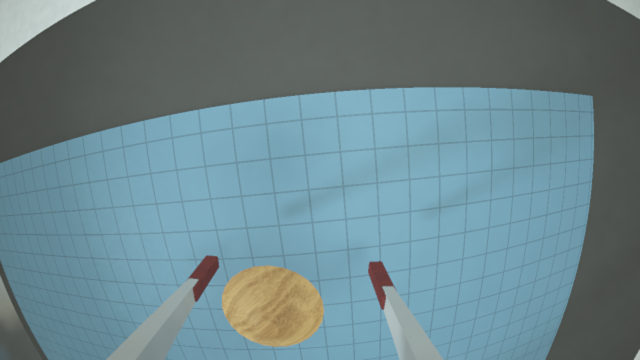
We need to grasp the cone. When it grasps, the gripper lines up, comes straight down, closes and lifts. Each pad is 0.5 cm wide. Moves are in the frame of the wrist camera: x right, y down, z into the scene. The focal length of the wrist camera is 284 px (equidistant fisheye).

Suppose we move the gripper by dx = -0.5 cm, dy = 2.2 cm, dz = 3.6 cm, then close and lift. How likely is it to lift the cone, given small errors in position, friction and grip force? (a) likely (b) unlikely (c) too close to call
b
